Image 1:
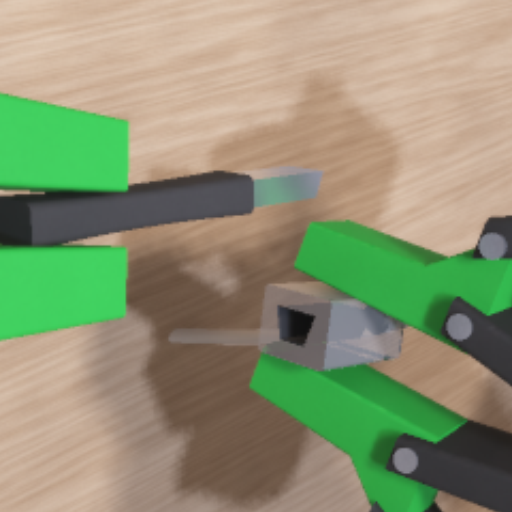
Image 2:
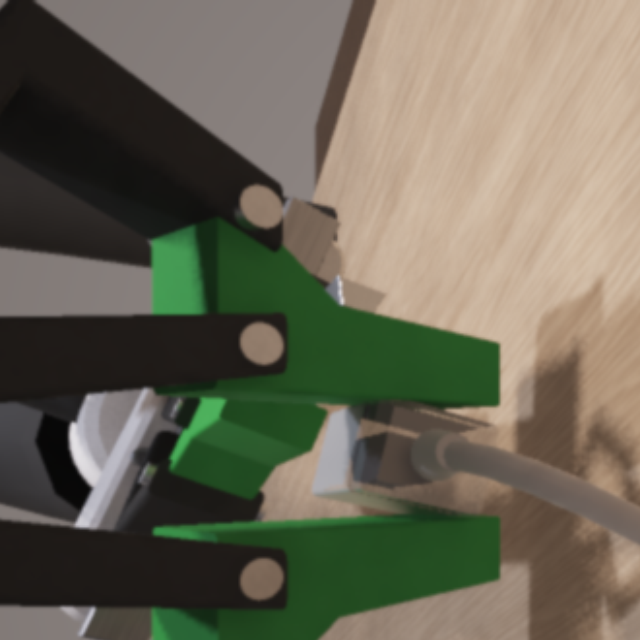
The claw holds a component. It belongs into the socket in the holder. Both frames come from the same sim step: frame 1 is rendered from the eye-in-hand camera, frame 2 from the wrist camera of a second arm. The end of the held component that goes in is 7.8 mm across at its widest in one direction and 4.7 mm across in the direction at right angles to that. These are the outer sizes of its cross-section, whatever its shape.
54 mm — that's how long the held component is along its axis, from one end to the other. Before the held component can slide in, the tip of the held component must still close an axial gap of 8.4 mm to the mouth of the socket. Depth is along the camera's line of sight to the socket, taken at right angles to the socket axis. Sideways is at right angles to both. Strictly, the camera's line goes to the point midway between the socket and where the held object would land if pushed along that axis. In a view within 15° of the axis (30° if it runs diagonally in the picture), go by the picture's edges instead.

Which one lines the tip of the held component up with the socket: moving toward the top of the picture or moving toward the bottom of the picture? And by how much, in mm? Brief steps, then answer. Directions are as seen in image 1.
Tip at (306, 182), socket at (293, 326)
Gap along the axis ≈ 8.4 mm
Pushed straight in, it lands at (339, 184)
Its miss has a component of 141.4 px toward the top of the picture
Scale that way ≈ 5.6 px/mm
Offset = 141.4 / 5.6 = 25.3 mm
So: Down, 25.3 mm
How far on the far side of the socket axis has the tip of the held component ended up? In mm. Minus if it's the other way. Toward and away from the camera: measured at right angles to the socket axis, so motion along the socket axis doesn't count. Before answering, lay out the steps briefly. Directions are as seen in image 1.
Image 1: tip at (306, 182), socket at (293, 326)
Image 2: tip at (360, 297), socket at (378, 465)
Let g be the gap along the axis, d the offset away from image 1's camera, and s the offset downward in image 1
s ≈ -25.2 mm
In image 1 it looks -4.3 mm out along the axis: 0.69 g + 0.72 d + 0.07 s = -4.3
In image 2 it looks -2.5 mm out along the axis: 0.3 g - 0.78 d + 0.55 s = -2.5
Solving: g = 8.2 mm, d = -11.4 mm
So: -11.4
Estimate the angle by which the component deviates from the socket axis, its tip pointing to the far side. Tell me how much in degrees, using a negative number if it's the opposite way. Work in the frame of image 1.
-1
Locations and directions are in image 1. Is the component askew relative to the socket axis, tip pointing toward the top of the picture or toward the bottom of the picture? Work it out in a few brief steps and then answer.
Tip at (306, 182)
50 mm back along its center line: (36, 219)
If it were straight, that would be at (37, 163)
The difference has a component of 55.5 px toward the bottom of the picture
At about 7.85 px/mm, that's 55.5 / 7.85 = 7.1 mm
Its tail end leans asin(7.1 / 50) = 8° that way, so its tip points toward the top of the picture
So: Up
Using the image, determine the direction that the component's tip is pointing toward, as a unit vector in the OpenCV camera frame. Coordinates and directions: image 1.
[0.59, -0.12, 0.80]
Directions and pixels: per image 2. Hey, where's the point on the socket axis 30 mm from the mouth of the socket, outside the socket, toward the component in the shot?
(323, 475)
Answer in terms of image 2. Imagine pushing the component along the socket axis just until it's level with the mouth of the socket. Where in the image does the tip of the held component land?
(377, 286)
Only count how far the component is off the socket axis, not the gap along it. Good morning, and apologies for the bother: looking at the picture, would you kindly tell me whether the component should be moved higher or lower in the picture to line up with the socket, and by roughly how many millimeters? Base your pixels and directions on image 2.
Lower, by 24.6 mm
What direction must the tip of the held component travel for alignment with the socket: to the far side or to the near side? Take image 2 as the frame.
Near side
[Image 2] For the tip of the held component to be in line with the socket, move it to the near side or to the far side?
Near side
